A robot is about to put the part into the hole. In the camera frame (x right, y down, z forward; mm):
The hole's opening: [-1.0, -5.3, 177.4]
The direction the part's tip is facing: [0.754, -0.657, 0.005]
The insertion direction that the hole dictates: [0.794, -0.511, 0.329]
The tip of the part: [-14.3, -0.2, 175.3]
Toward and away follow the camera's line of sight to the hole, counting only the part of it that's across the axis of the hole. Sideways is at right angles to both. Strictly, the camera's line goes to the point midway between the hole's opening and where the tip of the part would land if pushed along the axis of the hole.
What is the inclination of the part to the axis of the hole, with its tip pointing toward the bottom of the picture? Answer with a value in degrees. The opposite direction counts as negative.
-9

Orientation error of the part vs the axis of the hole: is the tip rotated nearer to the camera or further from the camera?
nearer

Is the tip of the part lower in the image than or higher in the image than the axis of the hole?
higher
